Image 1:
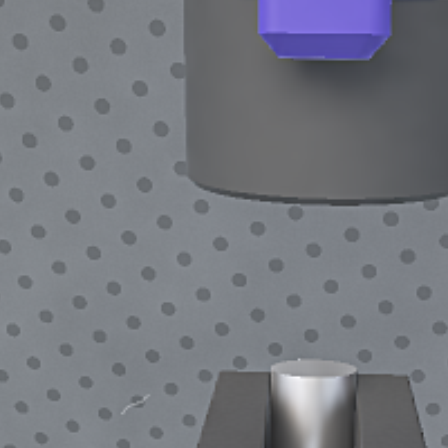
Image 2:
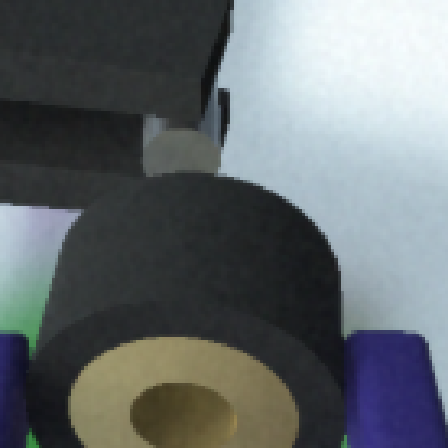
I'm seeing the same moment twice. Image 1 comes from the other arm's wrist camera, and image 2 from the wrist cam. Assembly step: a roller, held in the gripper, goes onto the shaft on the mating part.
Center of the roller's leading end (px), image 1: (328, 182)
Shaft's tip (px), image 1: (313, 368)
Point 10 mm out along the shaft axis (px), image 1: (315, 281)
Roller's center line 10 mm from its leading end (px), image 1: (330, 89)
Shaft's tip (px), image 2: (181, 160)
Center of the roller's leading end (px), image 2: (198, 281)
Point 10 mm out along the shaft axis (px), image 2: (181, 211)
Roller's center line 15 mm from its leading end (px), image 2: (187, 382)
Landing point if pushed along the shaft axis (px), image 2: (196, 168)
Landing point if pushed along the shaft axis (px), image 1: (323, 365)
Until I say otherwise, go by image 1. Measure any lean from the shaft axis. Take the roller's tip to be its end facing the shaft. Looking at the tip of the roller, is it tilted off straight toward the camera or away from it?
Away
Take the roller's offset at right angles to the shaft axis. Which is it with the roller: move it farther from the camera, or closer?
Move it closer to the camera, 1.9 mm.
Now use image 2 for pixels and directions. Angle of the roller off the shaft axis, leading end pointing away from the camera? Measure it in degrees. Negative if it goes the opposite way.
0
